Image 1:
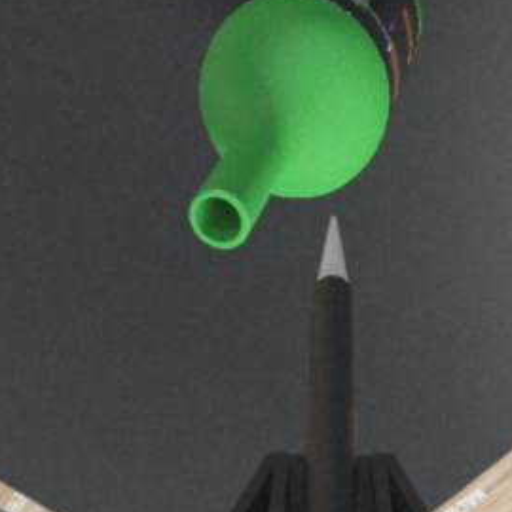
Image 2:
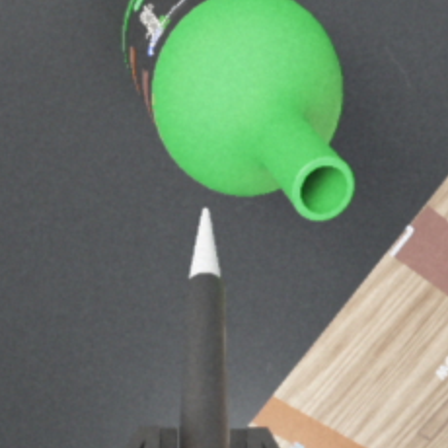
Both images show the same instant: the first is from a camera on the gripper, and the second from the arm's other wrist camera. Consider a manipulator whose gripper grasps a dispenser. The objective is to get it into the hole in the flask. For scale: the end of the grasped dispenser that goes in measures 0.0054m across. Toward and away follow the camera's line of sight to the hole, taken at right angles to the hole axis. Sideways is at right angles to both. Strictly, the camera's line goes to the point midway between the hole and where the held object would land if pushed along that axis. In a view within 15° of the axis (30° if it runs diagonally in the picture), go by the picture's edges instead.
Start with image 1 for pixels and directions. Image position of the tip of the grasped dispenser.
[333, 219]
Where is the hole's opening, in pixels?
[218, 220]
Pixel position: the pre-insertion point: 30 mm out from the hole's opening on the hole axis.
[169, 298]
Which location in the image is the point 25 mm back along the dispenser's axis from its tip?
[332, 278]
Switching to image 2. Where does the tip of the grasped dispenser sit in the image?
[205, 211]
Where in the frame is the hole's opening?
[323, 190]
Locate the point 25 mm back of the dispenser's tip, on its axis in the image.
[205, 274]
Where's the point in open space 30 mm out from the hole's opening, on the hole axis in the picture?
[374, 252]
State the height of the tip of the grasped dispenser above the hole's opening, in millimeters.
0
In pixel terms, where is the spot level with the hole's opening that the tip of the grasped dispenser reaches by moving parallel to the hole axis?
[205, 210]
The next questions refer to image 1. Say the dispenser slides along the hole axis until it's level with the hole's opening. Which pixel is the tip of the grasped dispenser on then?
[333, 218]
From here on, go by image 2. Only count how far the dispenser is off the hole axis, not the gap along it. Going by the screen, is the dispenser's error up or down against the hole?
The error is down on the screen.
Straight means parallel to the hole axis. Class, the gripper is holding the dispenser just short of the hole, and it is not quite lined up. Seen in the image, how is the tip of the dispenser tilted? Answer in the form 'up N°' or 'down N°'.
up 3°
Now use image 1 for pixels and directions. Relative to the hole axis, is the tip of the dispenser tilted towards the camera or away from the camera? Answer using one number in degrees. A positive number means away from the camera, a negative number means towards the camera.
8
